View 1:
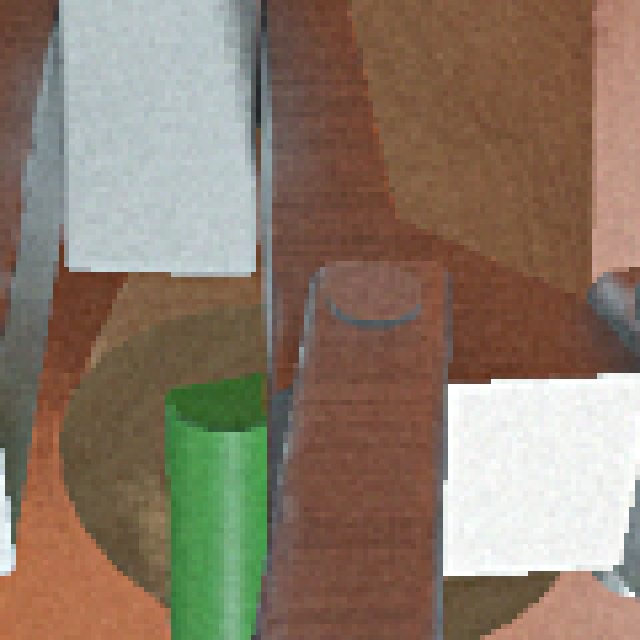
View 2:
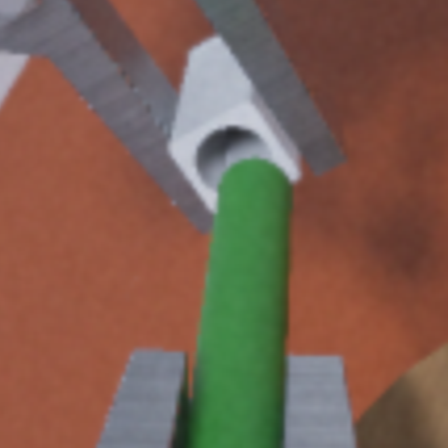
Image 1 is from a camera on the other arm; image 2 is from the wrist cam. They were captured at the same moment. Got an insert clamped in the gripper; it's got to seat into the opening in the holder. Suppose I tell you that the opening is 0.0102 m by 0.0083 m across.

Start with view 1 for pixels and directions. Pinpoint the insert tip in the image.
(227, 396)
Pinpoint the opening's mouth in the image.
(166, 229)
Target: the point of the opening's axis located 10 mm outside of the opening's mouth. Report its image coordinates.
(167, 349)
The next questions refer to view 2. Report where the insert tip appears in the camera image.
(255, 190)
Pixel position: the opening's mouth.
(234, 161)
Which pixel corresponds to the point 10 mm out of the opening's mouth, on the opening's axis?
(229, 196)
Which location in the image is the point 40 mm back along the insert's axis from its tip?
(239, 379)
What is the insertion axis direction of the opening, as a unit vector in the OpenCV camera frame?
[-0.02, -0.41, 0.91]
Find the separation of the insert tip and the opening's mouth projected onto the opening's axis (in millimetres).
13.6 mm
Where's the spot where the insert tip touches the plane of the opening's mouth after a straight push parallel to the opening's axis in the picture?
(259, 142)
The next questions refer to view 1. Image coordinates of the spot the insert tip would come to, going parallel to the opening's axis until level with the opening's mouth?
(227, 234)
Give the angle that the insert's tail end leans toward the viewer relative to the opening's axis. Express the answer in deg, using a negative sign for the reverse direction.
0
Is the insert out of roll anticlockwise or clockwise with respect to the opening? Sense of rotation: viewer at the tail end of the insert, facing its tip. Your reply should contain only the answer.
clockwise
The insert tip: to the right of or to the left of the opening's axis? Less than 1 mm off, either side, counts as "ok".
right
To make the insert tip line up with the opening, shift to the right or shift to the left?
left
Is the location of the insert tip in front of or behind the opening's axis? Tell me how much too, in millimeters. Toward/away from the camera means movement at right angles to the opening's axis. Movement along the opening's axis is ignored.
in front, 0.8 mm
